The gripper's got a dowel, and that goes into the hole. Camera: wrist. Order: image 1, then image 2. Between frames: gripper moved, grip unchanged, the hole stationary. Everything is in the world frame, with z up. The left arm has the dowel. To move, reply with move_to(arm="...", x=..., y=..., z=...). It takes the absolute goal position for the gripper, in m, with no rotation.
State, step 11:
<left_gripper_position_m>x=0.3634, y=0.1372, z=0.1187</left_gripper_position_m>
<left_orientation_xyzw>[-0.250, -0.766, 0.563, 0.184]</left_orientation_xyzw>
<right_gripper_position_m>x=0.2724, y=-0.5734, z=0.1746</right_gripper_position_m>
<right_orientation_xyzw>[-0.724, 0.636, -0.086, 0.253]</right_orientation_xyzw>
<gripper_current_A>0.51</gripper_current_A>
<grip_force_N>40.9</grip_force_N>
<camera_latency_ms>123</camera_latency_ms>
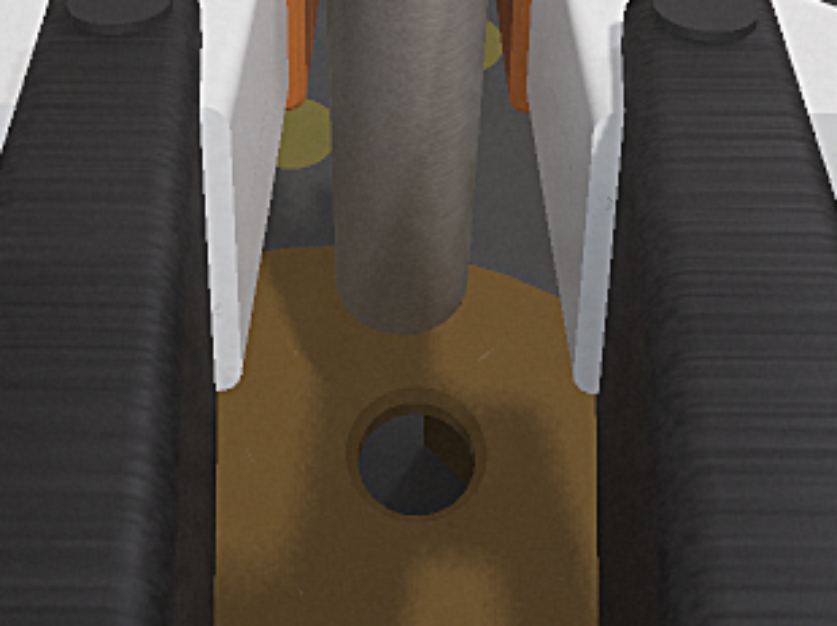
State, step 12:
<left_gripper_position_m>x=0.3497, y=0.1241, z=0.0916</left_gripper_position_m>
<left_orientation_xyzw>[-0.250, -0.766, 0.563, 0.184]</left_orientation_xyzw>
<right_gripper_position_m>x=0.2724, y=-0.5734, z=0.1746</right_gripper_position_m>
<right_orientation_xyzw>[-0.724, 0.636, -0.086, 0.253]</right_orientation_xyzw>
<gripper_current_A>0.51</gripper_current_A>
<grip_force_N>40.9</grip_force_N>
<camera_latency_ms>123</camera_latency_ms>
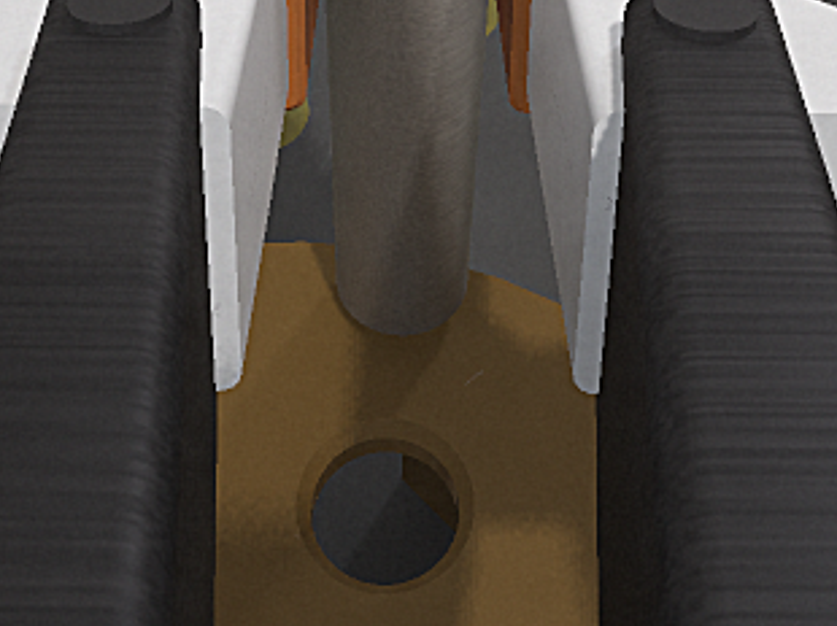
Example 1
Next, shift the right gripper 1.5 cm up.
move_to(arm="right", x=0.2724, y=-0.5734, z=0.1896)

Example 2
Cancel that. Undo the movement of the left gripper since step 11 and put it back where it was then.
move_to(arm="left", x=0.3634, y=0.1372, z=0.1187)

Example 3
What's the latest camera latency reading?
123 ms
